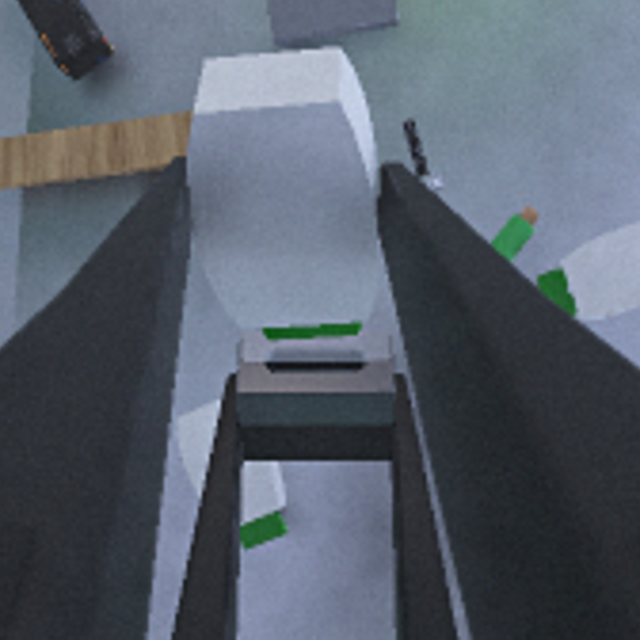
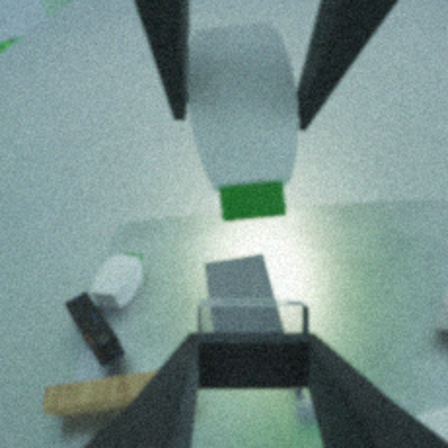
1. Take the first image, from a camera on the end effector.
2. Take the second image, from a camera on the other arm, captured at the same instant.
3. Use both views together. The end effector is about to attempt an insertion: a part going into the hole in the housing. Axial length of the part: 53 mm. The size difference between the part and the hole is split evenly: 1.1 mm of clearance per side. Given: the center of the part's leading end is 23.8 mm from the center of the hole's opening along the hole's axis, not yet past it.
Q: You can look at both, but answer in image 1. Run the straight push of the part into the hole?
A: No. Tilt the part's rear end 6° right and 3° to the near side, pivoting on its tip. Shift the part 13.1 mm to the far side. Then guide it straight in.

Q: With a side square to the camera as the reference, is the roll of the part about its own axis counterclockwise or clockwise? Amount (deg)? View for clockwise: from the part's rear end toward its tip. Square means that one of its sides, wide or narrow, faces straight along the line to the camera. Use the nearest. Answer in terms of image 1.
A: clockwise, 9°
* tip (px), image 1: (312, 332)
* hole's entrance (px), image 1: (315, 360)
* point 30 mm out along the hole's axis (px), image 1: (313, 255)
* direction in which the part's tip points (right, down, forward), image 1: [0.13, 0.79, 0.60]
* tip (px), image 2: (254, 219)
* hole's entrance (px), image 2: (252, 302)
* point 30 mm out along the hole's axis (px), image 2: (253, 199)
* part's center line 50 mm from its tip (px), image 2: (235, 45)
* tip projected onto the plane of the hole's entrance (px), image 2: (254, 308)
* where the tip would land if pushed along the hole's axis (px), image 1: (314, 413)
